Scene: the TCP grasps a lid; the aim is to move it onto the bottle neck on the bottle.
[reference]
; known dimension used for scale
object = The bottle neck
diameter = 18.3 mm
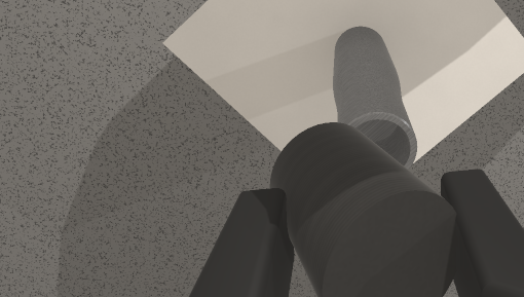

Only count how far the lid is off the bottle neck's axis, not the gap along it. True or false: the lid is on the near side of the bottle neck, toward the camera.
False

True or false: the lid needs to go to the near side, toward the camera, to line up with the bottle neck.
True

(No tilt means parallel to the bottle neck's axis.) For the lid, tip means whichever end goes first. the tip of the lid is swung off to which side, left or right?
left

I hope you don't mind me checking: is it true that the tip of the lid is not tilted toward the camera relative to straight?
Yes

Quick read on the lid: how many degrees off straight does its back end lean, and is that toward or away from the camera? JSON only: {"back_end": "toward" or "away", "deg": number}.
{"back_end": "toward", "deg": 4}

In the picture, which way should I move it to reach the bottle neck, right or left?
right

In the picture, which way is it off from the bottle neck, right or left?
left

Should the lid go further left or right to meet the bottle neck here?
right
